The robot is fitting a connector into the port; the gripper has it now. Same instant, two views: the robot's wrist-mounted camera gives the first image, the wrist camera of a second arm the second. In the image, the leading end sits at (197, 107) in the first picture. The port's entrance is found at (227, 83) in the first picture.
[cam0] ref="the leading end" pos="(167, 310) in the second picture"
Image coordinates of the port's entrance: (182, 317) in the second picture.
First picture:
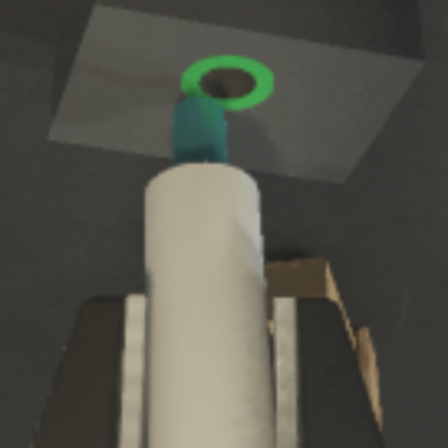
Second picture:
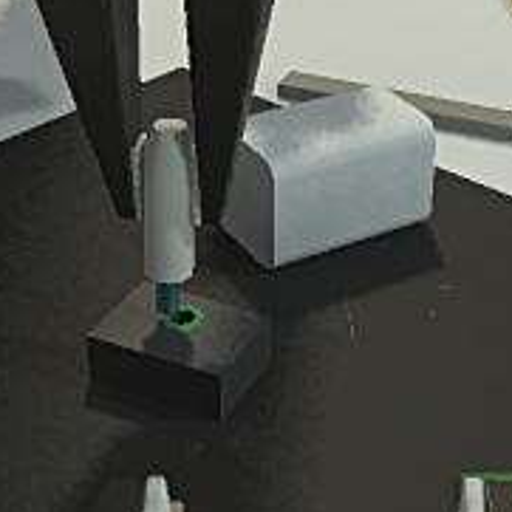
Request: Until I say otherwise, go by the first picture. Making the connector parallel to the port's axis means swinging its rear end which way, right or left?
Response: left
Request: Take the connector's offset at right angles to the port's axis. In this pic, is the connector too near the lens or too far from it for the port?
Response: Too far
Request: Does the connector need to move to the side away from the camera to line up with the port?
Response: No
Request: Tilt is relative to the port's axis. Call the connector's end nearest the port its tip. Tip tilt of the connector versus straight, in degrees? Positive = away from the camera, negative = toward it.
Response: +2°
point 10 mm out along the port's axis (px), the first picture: (228, 163)
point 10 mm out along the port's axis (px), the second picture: (181, 281)
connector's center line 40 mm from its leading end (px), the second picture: (170, 158)
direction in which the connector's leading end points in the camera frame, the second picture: [-0.07, 0.89, 0.44]
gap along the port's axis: 2.3 mm
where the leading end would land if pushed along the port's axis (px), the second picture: (168, 318)
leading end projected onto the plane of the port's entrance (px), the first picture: (198, 89)
